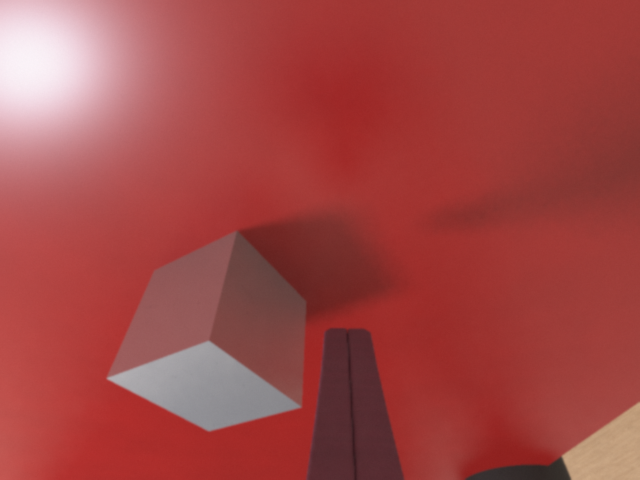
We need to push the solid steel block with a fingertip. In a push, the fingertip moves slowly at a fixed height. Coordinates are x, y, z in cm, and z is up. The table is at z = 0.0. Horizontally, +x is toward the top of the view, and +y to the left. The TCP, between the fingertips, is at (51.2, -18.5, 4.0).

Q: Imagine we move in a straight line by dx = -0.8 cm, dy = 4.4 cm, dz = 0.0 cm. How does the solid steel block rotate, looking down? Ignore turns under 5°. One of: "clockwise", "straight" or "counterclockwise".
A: counterclockwise
